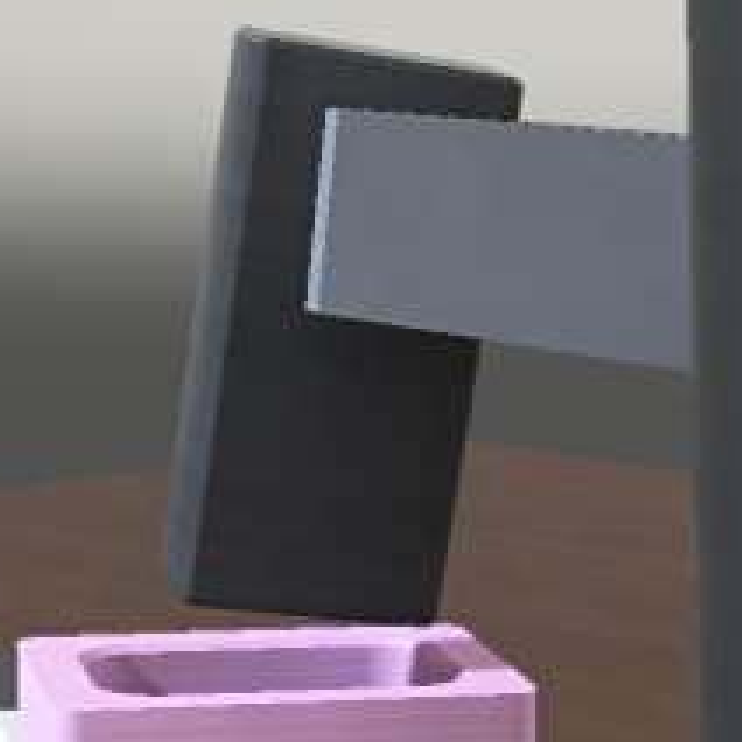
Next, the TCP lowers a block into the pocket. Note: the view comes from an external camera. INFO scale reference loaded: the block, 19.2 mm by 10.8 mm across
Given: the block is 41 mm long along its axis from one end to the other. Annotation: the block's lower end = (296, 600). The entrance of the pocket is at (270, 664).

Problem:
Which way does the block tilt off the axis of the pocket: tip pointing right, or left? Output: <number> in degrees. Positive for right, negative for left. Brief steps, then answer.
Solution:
Tip at (296, 600)
30 mm back along its center line: (357, 198)
If it were straight, that would be at (296, 191)
The difference has a component of 61.0 px right
At about 13.96 px/mm, that's 61.0 / 13.96 = 4.4 mm
Its back end leans asin(4.4 / 30) = 8° that way, so its tip points left
=> -8
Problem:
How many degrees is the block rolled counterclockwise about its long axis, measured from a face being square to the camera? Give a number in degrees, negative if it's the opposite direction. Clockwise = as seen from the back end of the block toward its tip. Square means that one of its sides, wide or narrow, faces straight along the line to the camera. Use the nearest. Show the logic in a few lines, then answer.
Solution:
Across its tip, its midline runs from (176, 588) to (413, 611)
Square to the camera, that would run from (174, 581) to (417, 619)
So it's rolled about 14° counterclockwise
=> 14
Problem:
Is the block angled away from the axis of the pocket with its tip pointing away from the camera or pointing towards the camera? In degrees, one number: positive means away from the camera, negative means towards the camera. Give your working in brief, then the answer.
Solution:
If it were straight, the block would be seen about 80° from end-on
It's seen about 77° from end-on
Its back end leans 80 - 77 = 3° towards the camera, so its tip points away from the camera
=> 3
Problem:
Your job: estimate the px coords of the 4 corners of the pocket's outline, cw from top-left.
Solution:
(77, 646), (416, 635), (471, 682), (107, 696)
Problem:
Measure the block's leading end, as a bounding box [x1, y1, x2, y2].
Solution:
[165, 572, 429, 628]
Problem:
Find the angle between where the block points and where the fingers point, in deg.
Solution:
88
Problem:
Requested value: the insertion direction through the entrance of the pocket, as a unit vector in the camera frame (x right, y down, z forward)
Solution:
[-0.03, 0.98, 0.22]
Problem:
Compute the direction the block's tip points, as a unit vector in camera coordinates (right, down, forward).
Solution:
[-0.18, 0.95, 0.24]
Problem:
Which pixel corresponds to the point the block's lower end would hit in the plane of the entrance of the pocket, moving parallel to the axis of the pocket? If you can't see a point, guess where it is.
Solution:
(296, 665)
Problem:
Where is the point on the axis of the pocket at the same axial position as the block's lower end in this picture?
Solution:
(270, 599)
